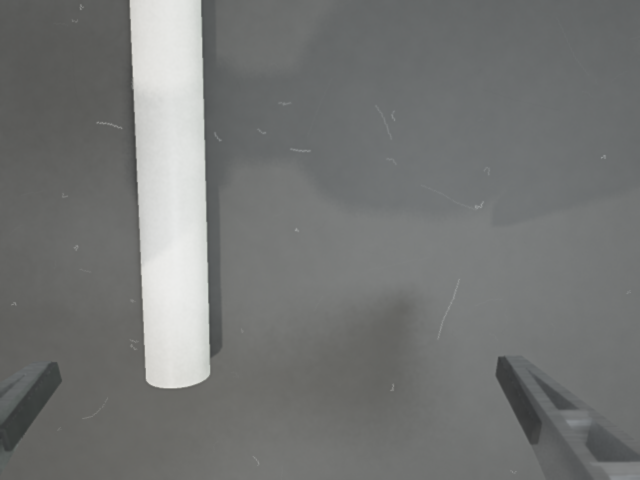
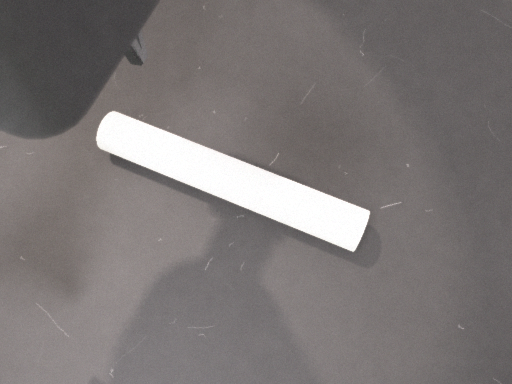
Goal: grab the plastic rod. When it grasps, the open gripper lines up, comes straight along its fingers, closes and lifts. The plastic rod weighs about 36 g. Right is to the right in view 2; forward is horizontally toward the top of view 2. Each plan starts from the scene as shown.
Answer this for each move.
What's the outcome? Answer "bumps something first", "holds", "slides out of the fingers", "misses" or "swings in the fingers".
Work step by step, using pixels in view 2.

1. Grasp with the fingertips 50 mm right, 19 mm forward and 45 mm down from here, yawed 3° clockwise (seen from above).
Open fingertips: (164, 266) and (261, 90)
Their height above the table: 7 mm
Way in: clear.
The fingers overlap it by 14 mm from their tips.
Width at the pads: 19 mm
Once gripped, the pads press on it head-on.
Weight: about 36 g
Center of mass: (229, 178)
The pads can hold that.
Answer: holds

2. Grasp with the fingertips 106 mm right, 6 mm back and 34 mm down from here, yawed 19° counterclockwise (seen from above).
Open fingertips: (343, 336) and (339, 114)
Their height above the table: 18 mm
Way in: clear.
The fingers overlap it by 3 mm from their tips.
They meet a corner or a slope.
That's too steep for friction to hold.
Answer: slides out of the fingers

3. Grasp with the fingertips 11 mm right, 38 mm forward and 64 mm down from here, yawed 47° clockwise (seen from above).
Open fingertips: (53, 185) and (237, 124)
Their height above the table: -12 mm
Way in: a finger hits the table at (235, 102).
Answer: bumps something first

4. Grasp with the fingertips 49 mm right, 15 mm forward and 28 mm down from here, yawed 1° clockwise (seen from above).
Open fingertips: (159, 270) and (257, 75)
Their height above the table: 24 mm
Way in: clear.
Between the pads: nothing. They close 4 mm short of it.
Answer: misses

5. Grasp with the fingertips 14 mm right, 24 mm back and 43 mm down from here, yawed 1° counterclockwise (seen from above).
Open fingertips: (76, 377) and (181, 162)
Their height above the table: 9 mm
Way in: a finger hits the plastic rod at (168, 146).
Answer: bumps something first

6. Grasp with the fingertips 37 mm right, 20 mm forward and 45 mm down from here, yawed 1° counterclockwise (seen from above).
Open fingertips: (143, 269) and (229, 87)
Their height above the table: 6 mm
Way in: clear.
The fingers overlap it by 14 mm from their tips.
Width at the pads: 19 mm
Once gripped, the pads press on it head-on.
Weight: about 36 g
Center of mass: (229, 178)
The pads can hold that.
Answer: holds

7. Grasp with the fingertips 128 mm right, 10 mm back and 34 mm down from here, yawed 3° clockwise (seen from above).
Open fingertips: (351, 333) and (428, 129)
Their height above the table: 18 mm
Way in: clear.
Between the pads: nothing. They close 7 mm to the side of it.
Answer: misses

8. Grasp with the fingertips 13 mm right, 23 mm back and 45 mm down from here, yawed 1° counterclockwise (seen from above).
Open fingertips: (75, 374) and (179, 162)
Their height above the table: 7 mm
Way in: a finger hits the plastic rod at (164, 144).
Answer: bumps something first
